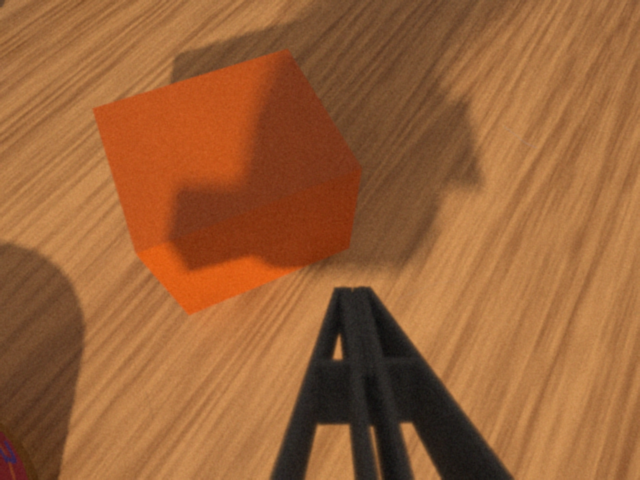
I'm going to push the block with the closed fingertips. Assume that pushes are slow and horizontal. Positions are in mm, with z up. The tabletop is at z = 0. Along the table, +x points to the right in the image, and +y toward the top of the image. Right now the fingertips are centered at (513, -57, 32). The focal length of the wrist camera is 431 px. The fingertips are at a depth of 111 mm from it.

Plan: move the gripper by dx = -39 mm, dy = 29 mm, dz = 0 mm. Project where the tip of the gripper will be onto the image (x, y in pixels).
(213, 211)

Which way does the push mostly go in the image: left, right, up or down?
left

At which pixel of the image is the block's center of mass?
(236, 186)

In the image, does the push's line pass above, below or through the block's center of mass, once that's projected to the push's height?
Below it

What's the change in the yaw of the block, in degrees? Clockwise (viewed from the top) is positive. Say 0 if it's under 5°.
23

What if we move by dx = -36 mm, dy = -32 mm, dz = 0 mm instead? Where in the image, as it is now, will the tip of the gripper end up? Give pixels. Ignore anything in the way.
(193, 447)
